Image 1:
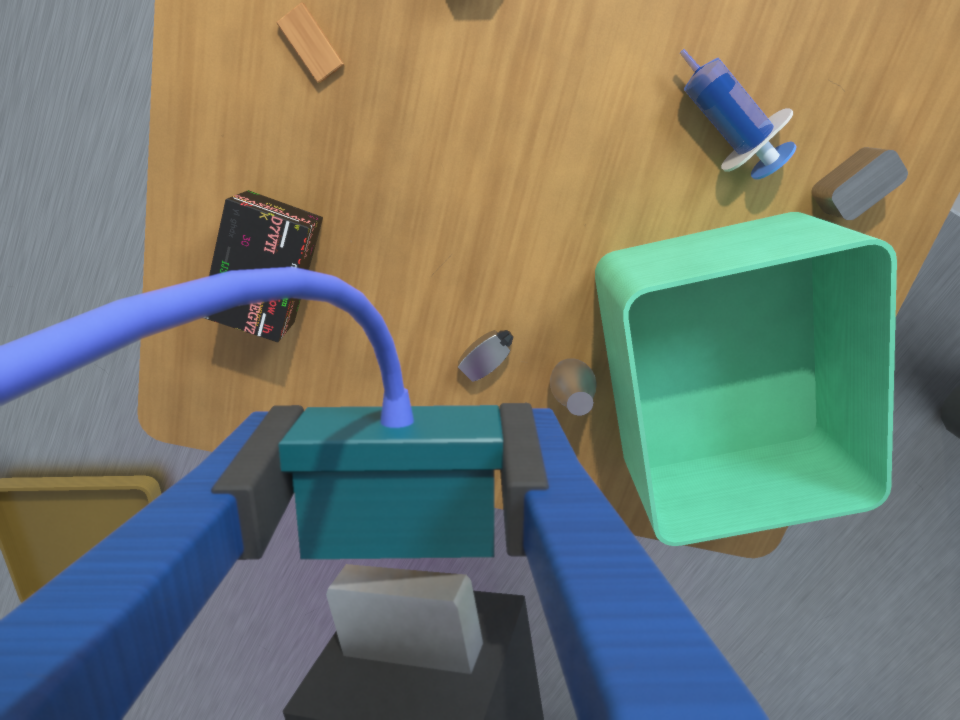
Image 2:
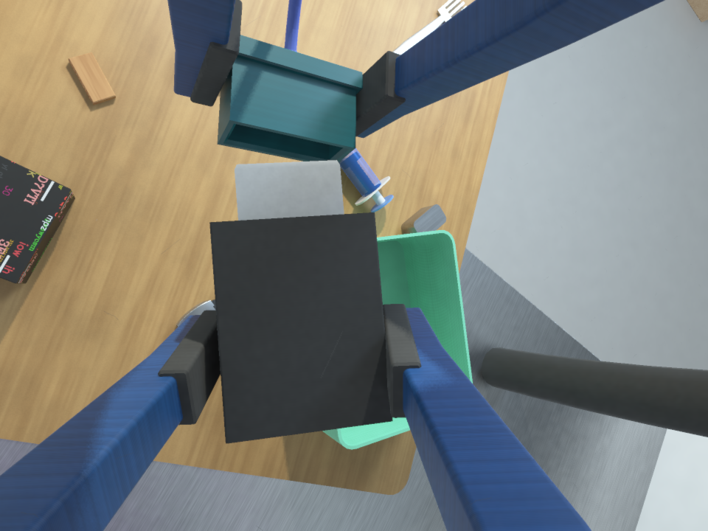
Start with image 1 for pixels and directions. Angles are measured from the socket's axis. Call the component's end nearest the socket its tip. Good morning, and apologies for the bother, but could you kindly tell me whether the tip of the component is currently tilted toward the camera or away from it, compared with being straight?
Toward
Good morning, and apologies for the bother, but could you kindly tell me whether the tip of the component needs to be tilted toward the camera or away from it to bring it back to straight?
Away
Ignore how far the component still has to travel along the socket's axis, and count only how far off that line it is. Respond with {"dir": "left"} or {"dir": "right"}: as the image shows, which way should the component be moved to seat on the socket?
{"dir": "right"}
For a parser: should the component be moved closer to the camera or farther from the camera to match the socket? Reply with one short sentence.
It should be moved farther from the camera.
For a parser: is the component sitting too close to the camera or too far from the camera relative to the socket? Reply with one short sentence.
It is too close to the camera.
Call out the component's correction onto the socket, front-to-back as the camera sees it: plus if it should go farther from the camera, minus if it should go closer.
+3.7 mm
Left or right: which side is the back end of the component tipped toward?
Right
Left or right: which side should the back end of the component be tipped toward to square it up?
Left
